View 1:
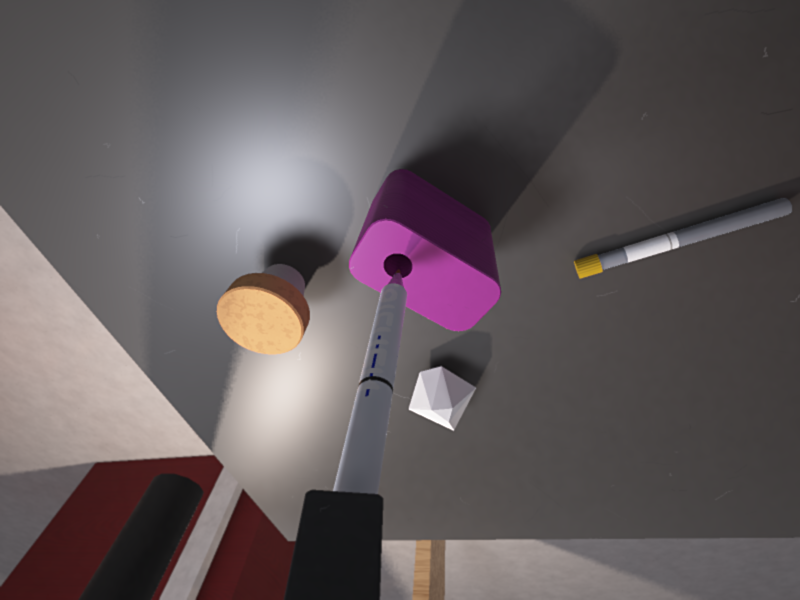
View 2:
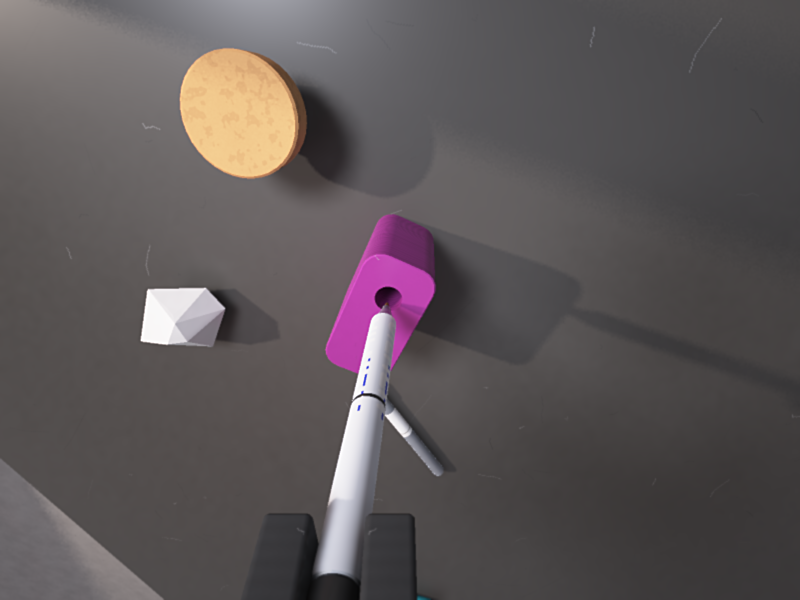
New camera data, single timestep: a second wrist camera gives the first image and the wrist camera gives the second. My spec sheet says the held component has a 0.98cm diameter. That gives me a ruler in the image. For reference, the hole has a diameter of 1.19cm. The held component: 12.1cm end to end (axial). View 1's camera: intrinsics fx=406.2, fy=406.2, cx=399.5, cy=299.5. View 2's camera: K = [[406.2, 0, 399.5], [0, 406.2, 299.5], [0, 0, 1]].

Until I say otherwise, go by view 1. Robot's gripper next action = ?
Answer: It's lined up and straight, so push it straight in.
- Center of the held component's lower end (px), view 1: (398, 270)
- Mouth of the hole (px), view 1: (397, 266)
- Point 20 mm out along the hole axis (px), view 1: (392, 294)
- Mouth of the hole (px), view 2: (388, 299)
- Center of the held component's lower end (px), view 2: (387, 303)
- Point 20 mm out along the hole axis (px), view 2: (384, 323)
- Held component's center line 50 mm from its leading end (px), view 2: (373, 380)
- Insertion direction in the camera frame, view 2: [0.06, -0.47, 0.88]
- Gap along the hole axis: 3 mm
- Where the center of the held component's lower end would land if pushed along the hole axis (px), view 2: (387, 300)
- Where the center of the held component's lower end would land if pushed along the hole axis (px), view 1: (399, 266)

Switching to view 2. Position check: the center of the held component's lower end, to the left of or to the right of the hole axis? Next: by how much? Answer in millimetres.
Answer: 0 mm

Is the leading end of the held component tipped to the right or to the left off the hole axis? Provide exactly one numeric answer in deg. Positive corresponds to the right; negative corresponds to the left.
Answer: 0
